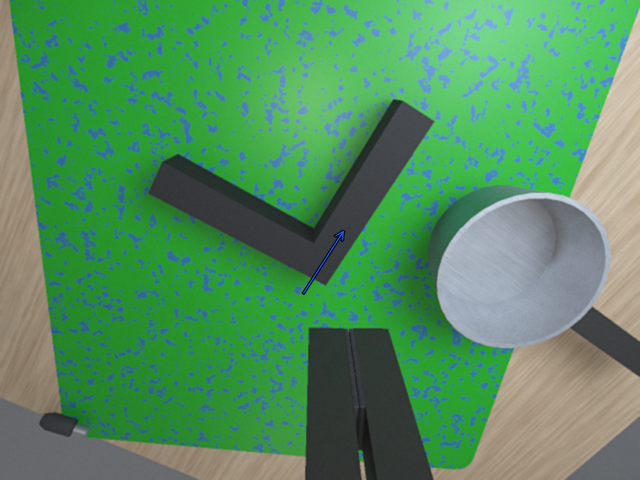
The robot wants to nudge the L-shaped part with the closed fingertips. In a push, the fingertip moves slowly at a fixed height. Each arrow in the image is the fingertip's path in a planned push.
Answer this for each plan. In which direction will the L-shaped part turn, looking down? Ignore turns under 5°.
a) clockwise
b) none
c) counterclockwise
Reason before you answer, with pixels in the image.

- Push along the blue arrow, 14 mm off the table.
Center of mass: (302, 202)
Path: (303, 293) to (343, 231)
Looking along the push, its line passes 38 mm right of the center of mass.
Pushing on the right turns it counterclockwise.
Answer: c
